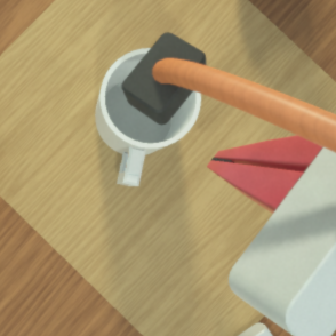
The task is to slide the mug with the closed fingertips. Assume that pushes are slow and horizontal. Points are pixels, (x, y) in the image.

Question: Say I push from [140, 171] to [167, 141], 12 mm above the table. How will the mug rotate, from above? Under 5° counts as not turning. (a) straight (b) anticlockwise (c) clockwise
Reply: b
